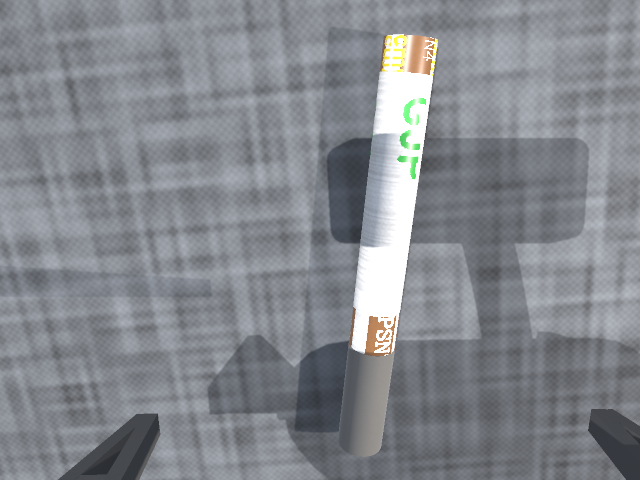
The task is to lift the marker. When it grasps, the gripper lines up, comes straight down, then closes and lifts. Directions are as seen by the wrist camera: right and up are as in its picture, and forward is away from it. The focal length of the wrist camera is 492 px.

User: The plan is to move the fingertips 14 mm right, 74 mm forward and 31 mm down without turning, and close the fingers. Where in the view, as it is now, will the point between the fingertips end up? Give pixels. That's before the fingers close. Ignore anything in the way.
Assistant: (388, 430)

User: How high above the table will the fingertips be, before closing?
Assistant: 8 mm

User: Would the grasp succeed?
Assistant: Yes.

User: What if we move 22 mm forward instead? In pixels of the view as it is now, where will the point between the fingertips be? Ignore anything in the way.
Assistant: (364, 390)

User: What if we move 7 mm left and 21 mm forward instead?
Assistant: (336, 391)

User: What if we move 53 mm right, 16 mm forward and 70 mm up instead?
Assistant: (577, 118)

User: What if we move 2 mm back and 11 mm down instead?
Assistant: (374, 476)

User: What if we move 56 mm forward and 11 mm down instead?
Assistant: (355, 393)

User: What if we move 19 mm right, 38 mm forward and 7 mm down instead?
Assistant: (424, 396)

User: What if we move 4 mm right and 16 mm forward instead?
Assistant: (382, 398)
